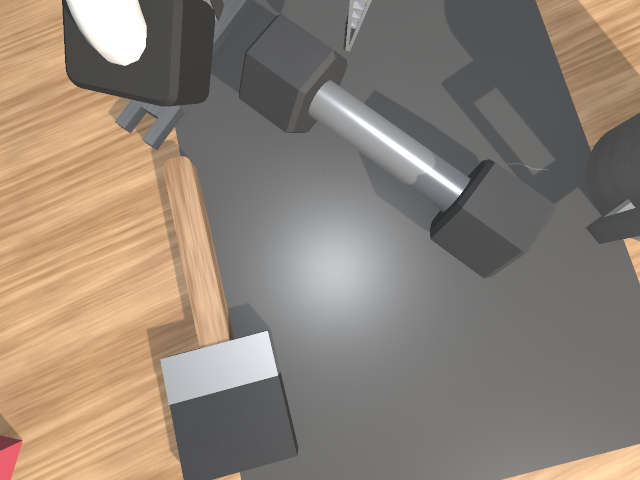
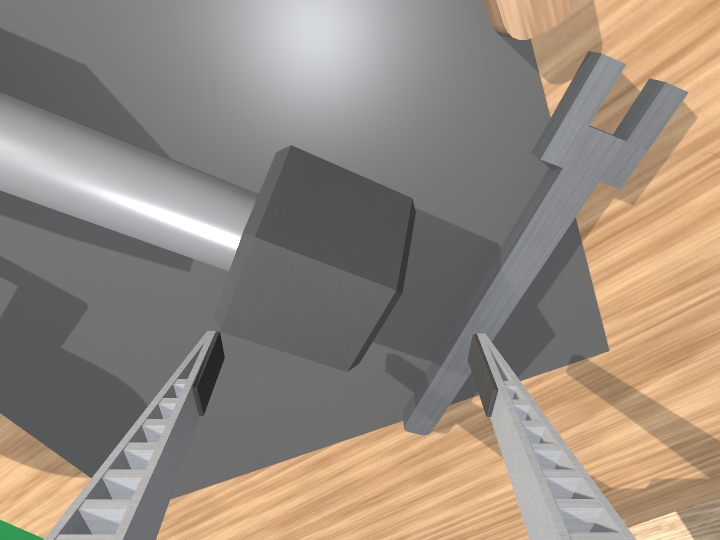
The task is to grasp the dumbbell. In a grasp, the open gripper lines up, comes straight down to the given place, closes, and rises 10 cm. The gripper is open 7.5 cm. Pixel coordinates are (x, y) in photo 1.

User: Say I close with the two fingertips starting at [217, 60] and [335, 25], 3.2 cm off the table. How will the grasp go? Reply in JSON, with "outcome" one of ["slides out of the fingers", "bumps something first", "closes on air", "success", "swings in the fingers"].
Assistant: {"outcome": "slides out of the fingers"}
